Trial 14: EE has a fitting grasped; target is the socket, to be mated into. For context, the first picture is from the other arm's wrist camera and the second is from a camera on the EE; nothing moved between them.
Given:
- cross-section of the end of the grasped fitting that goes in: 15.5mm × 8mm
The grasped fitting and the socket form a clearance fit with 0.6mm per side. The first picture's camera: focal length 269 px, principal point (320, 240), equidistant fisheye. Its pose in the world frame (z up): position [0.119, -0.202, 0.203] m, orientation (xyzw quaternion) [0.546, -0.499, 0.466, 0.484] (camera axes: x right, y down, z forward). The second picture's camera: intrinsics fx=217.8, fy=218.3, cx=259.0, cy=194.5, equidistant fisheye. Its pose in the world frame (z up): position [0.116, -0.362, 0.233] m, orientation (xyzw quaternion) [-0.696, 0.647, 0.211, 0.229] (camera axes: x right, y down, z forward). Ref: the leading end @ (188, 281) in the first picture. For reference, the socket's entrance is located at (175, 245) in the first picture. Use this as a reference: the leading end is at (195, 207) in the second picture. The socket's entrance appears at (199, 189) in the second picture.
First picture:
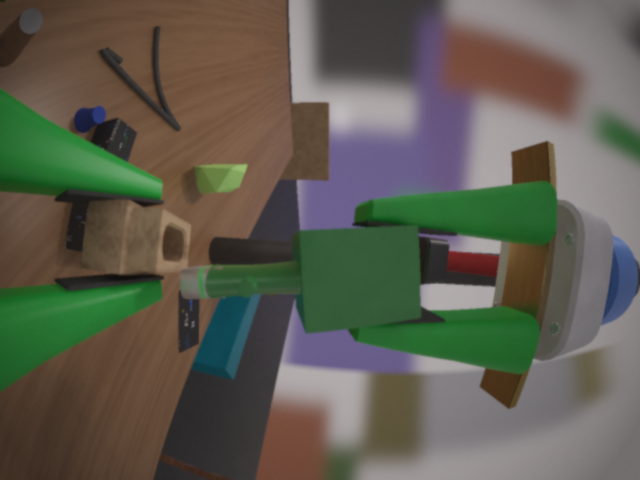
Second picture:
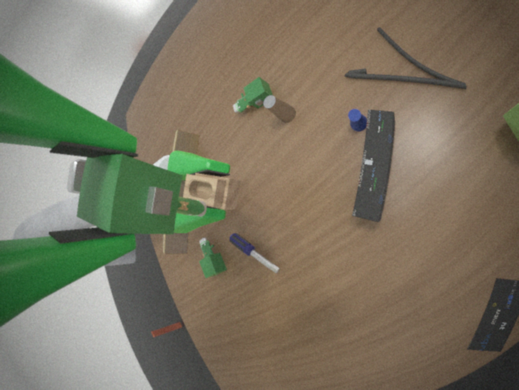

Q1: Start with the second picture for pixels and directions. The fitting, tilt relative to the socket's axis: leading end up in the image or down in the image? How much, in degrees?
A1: Down, 7°
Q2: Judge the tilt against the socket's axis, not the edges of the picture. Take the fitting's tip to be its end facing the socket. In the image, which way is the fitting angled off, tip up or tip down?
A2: Tip down
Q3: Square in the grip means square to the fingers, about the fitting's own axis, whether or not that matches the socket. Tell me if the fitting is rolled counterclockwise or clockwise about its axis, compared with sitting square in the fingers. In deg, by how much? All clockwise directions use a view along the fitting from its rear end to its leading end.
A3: Clockwise, 4°
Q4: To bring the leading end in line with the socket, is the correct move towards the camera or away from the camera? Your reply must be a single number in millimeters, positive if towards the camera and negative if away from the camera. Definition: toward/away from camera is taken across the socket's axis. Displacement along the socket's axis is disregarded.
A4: -0.8
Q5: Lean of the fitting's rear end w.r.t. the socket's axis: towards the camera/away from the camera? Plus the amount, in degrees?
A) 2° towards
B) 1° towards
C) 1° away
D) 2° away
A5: A
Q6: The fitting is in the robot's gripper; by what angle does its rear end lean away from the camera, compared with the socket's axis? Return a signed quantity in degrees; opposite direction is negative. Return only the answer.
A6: -2
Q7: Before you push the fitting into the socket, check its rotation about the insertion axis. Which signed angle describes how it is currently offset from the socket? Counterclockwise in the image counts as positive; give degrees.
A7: +5°
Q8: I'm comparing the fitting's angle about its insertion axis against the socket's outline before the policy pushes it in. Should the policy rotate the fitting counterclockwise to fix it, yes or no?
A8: No.
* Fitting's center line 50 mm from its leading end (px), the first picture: (364, 271)
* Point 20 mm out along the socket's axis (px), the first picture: (245, 250)
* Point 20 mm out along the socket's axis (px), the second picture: (174, 187)
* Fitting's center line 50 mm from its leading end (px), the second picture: (117, 193)
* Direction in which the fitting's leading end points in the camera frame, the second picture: [0.35, 0.15, 0.92]
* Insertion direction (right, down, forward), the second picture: [0.38, 0.03, 0.92]
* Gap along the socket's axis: 3.9 mm
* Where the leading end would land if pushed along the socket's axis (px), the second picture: (199, 207)
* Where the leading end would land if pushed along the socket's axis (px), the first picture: (176, 280)
